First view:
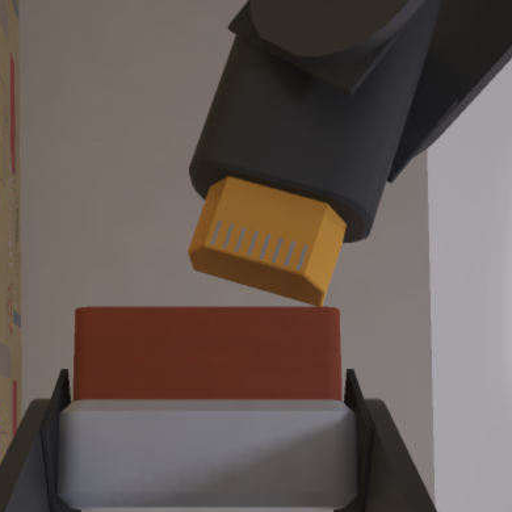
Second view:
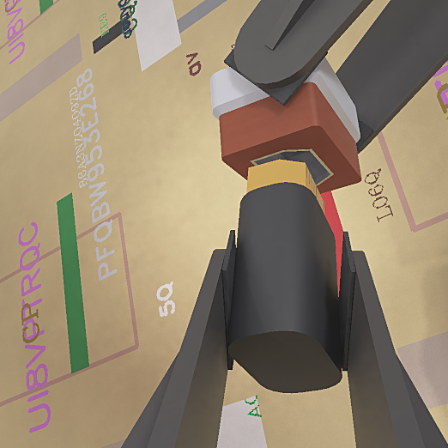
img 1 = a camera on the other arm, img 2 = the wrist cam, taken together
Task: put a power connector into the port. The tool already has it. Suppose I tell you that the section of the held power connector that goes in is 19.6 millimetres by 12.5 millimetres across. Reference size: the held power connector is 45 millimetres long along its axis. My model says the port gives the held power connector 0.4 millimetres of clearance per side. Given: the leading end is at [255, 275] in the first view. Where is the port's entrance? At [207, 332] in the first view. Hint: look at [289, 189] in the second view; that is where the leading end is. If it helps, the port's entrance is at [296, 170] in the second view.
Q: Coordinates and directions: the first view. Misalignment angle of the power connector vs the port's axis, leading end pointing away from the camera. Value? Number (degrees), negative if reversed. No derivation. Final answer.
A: 1
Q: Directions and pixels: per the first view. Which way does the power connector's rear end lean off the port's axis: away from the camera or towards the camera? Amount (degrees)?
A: towards, 1 degree
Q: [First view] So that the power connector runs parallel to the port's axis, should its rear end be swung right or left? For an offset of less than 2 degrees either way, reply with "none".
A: left
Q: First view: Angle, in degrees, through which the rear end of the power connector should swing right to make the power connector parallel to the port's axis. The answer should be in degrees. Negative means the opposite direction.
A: -18
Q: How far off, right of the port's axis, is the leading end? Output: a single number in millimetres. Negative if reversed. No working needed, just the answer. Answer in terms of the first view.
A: 7
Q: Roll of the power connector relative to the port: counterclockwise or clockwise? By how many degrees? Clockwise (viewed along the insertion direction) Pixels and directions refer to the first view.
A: clockwise, 5 degrees
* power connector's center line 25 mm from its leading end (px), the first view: [309, 113]
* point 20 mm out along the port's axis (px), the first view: [207, 194]
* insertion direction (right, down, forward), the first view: [0.00, 0.99, -0.17]
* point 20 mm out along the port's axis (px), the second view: [305, 244]
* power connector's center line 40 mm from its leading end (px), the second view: [288, 341]
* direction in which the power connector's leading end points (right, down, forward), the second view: [0.00, -0.80, 0.59]
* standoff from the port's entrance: 8 mm
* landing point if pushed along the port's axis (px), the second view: [286, 159]
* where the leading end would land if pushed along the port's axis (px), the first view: [255, 332]
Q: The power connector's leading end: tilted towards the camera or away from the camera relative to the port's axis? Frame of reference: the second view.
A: away
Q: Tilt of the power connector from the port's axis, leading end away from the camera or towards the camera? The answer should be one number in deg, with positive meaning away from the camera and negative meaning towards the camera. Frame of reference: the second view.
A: 18
